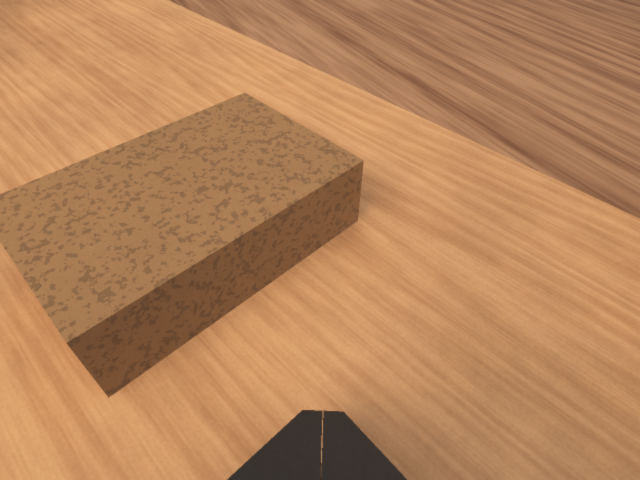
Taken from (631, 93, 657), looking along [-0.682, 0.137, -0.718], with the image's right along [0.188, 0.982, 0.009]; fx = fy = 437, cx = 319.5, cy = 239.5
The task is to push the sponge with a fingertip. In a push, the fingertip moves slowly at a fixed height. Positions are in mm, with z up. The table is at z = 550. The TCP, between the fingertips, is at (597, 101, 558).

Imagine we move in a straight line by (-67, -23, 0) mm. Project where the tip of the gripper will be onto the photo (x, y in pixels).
(207, 239)

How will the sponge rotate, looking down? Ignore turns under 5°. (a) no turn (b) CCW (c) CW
a

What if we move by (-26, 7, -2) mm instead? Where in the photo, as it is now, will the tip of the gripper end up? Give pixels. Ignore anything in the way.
(329, 339)
